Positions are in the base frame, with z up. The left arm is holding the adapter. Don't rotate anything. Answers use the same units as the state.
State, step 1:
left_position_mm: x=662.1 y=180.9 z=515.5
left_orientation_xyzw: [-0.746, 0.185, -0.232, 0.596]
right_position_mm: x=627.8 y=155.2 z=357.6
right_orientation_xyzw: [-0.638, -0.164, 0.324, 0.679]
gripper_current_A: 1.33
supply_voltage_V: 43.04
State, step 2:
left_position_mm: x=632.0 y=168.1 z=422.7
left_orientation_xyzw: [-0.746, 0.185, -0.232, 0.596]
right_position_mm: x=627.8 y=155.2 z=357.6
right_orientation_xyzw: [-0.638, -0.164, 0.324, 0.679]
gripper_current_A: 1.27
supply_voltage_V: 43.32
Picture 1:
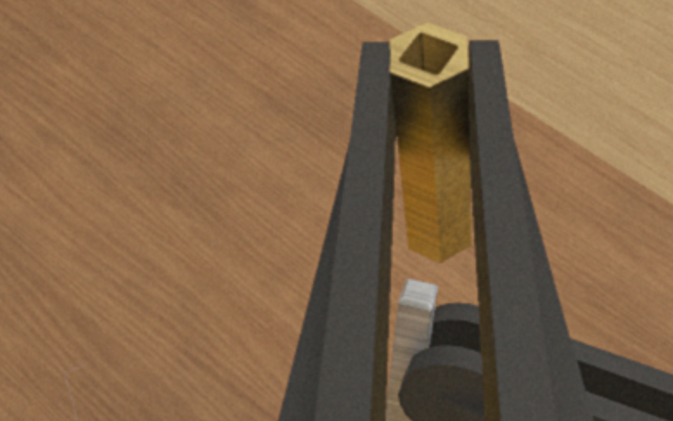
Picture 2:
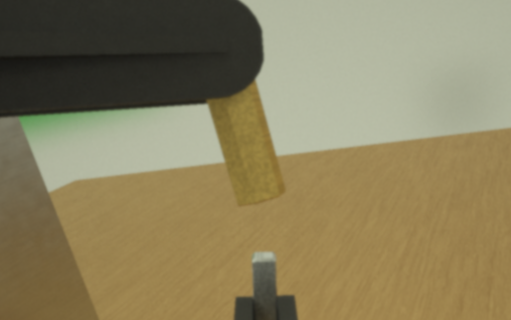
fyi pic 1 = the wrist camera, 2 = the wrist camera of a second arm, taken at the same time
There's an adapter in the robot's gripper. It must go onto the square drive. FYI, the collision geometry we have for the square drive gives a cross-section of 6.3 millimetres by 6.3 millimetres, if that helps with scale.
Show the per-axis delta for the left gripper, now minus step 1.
x=-30.1 y=-12.8 z=-92.8

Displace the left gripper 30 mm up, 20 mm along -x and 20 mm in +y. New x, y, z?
x=612.0 y=188.1 z=452.7

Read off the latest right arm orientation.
[-0.638, -0.164, 0.324, 0.679]
